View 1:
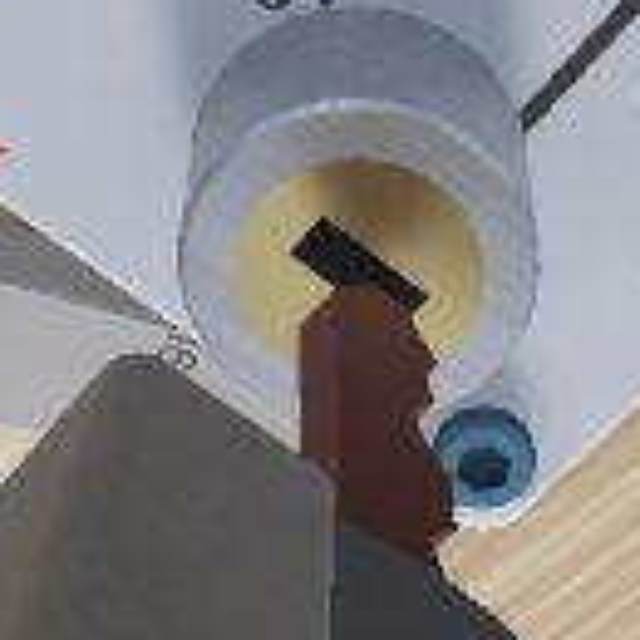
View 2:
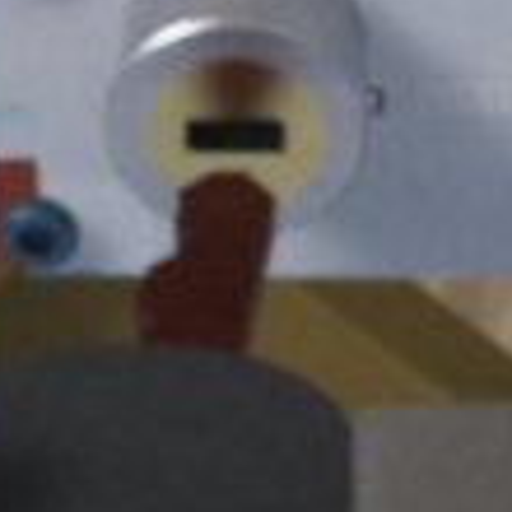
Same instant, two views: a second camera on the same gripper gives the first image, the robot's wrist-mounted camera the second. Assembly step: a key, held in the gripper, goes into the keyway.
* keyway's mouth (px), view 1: (359, 274)
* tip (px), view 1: (369, 311)
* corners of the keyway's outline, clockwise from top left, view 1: (322, 214), (430, 296), (395, 333), (287, 253)
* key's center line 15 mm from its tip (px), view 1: (380, 503)
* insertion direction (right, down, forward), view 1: [-0.06, -0.63, 0.78]
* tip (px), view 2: (231, 186)
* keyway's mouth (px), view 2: (235, 135)
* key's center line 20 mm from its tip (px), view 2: (178, 366)
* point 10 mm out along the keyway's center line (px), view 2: (226, 221)
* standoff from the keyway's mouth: 0.50 cm
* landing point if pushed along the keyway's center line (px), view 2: (235, 145)
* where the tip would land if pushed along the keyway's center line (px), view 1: (369, 264)
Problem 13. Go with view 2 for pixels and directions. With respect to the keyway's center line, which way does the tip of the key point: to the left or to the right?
right
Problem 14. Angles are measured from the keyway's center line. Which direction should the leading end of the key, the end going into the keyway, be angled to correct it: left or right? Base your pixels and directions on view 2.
left
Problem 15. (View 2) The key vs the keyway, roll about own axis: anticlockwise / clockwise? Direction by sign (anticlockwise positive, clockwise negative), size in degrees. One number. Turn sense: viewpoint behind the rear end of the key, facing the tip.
0.0
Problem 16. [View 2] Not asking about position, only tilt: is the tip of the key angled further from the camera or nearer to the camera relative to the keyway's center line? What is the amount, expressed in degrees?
3.1 deg further
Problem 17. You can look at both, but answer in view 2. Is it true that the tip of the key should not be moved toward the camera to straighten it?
No
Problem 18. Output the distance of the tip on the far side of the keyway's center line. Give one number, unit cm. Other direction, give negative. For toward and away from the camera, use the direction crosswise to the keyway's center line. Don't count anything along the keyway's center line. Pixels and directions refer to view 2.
0.08
